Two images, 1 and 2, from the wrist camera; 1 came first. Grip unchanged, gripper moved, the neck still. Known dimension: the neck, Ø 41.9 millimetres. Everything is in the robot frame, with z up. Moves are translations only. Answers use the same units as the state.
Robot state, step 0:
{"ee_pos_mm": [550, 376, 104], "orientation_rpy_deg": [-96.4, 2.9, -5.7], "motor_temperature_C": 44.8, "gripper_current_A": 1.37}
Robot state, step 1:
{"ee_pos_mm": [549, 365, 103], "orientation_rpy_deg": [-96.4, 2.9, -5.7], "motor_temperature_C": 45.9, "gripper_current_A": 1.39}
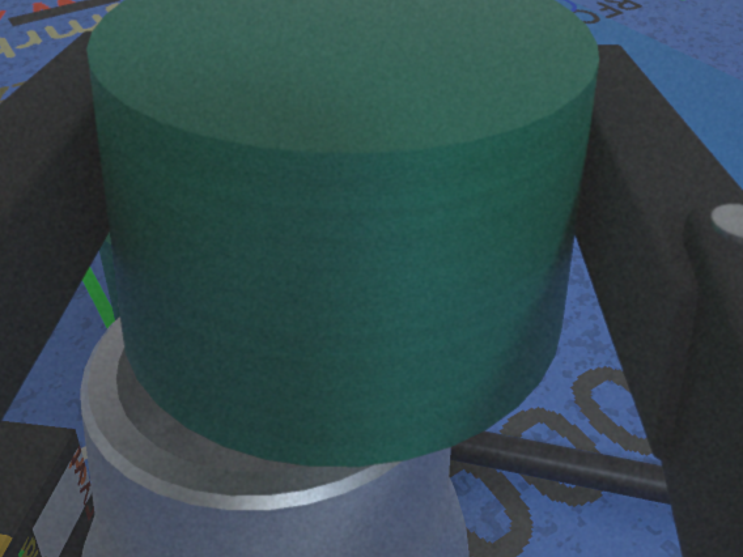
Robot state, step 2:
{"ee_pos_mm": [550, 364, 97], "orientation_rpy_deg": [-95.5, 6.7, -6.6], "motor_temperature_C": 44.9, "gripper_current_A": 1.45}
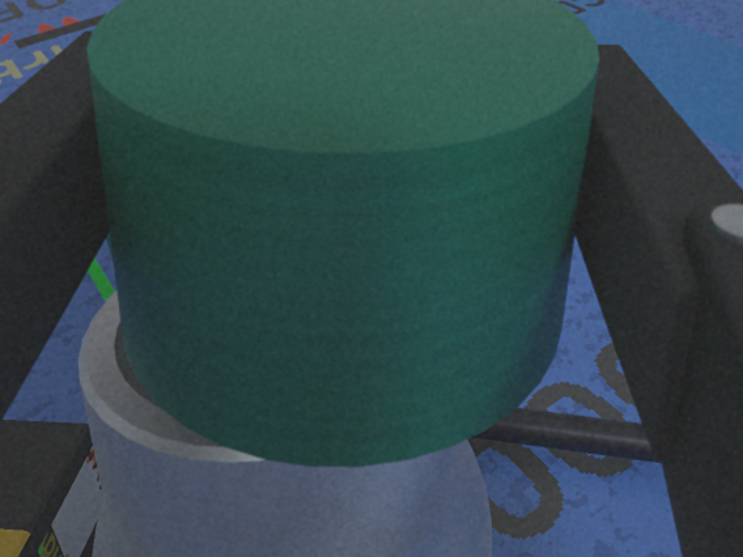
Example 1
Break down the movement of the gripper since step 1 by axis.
[1, -1, -6]
